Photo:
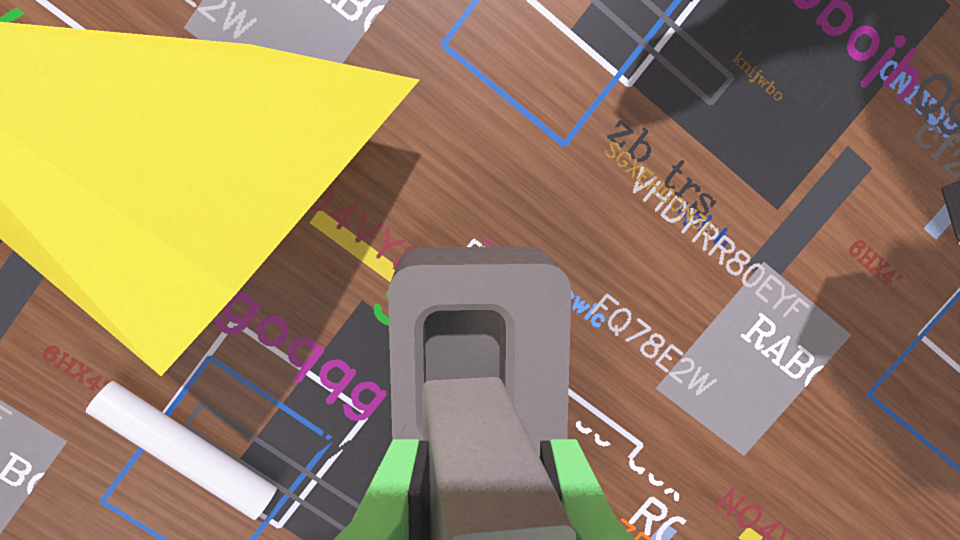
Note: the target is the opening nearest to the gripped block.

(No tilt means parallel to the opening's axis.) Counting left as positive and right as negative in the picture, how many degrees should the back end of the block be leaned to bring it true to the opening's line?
5.1°
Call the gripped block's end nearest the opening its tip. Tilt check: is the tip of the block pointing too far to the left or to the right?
left
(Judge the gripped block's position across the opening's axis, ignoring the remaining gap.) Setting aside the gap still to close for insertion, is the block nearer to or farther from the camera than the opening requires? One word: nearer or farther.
nearer
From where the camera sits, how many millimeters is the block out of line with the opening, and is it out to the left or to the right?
1.5 mm, to the left
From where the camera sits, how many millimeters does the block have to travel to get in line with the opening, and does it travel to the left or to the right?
1.5 mm, to the right
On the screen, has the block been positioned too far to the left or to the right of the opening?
It has been positioned too far to the left.
